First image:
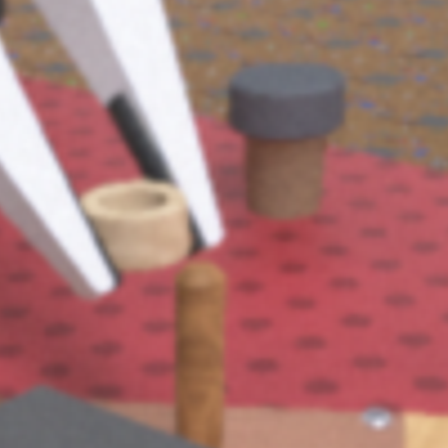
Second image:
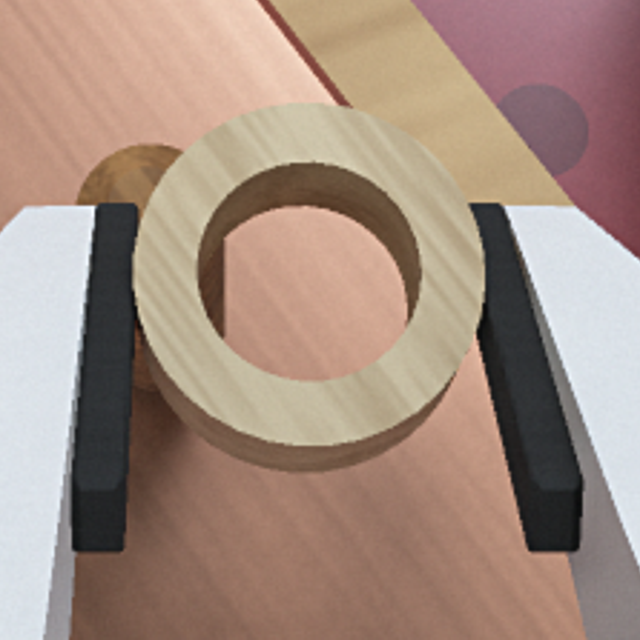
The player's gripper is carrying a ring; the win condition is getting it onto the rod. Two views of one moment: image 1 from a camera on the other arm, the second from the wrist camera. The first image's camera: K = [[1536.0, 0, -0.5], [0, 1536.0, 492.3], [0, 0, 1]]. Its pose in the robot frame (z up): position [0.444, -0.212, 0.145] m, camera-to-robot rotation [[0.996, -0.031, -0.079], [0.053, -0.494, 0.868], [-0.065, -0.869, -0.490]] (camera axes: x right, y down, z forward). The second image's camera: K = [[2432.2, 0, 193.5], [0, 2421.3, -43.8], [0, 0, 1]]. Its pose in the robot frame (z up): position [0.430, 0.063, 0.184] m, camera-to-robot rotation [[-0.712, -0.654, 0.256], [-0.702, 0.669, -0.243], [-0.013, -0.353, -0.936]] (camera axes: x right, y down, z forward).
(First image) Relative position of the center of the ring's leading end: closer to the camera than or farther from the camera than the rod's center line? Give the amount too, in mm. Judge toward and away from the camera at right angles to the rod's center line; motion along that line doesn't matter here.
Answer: Closer, 1.6 mm
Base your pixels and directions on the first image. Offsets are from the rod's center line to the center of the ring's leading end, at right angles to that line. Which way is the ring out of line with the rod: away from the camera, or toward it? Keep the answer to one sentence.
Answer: It is out of line toward the camera.
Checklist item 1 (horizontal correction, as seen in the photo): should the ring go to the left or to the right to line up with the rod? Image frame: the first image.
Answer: Right
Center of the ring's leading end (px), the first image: [135, 251]
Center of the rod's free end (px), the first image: [199, 266]
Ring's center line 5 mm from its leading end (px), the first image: [134, 223]
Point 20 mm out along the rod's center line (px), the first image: [199, 153]
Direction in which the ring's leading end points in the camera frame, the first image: [0.07, 0.86, 0.50]
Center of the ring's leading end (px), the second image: [301, 308]
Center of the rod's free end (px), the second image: [148, 206]
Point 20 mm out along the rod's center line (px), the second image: [136, 106]
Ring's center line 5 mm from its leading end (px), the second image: [305, 287]
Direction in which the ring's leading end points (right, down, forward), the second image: [0.00, 0.36, 0.93]
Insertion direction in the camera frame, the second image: [0.01, 0.35, 0.94]
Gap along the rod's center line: 3.8 mm
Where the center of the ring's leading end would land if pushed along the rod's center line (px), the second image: [300, 322]
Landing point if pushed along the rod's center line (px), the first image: [136, 271]
